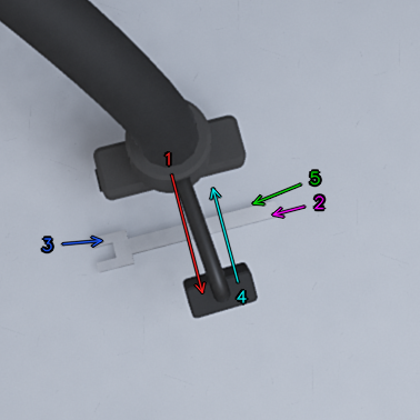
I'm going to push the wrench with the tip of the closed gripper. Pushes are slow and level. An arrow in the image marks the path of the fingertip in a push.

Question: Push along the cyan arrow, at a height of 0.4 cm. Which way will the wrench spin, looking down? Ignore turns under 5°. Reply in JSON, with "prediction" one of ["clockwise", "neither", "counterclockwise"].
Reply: {"prediction": "counterclockwise"}
